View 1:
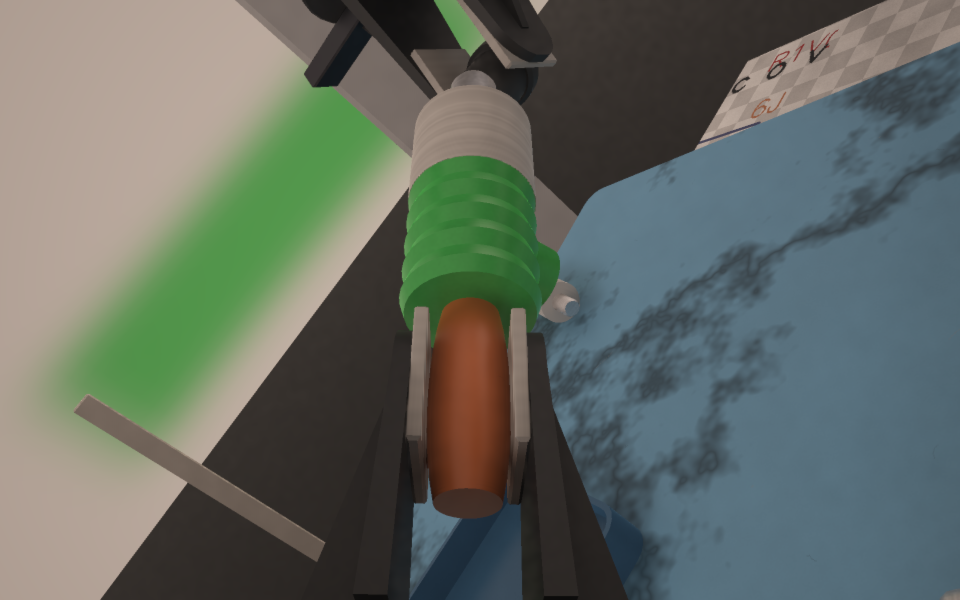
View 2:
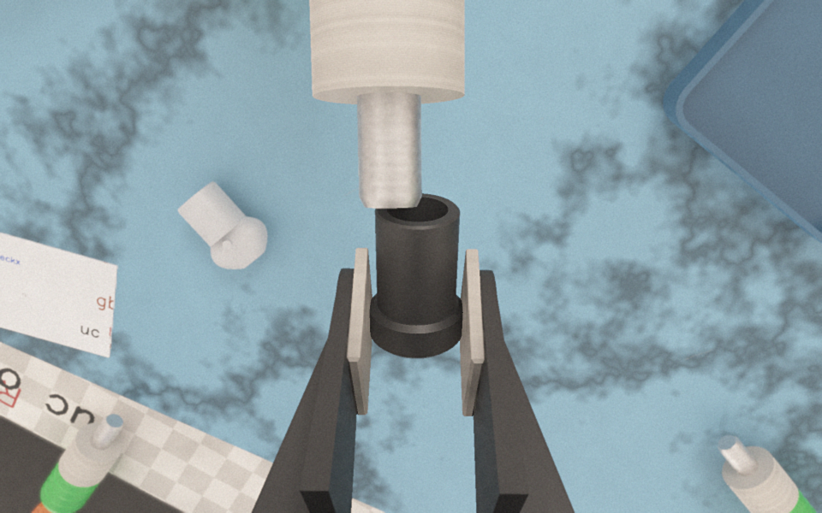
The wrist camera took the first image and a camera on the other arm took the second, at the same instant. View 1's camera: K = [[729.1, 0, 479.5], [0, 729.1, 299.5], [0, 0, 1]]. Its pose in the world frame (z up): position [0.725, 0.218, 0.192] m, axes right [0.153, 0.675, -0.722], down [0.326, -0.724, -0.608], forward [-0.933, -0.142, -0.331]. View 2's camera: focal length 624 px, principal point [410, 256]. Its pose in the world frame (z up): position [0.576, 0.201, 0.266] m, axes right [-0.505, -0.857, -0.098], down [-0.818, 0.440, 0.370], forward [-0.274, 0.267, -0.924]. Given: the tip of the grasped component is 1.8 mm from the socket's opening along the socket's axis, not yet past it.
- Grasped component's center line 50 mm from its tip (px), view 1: [471, 244]
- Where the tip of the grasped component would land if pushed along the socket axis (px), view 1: [476, 84]
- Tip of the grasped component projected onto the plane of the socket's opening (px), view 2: [390, 216]
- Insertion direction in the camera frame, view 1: [0.30, -0.58, 0.75]
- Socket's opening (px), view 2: [417, 208]

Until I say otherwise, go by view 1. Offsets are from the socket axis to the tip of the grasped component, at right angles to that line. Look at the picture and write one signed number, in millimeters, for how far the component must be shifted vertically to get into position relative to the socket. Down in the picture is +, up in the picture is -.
+6 mm

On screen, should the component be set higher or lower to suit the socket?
lower
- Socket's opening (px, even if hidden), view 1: [475, 107]
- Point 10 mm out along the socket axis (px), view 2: [418, 152]
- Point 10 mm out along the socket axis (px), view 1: [461, 124]
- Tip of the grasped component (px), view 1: [473, 87]

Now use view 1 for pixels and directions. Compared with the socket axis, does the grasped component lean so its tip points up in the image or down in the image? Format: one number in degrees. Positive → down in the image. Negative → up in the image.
-12

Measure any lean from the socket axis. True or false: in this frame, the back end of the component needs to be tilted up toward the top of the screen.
True

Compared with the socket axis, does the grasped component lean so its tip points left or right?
Left

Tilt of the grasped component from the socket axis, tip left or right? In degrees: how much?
Left, 17 deg
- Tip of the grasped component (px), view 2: [390, 206]

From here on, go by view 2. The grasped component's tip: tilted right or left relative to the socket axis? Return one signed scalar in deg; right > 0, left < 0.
1
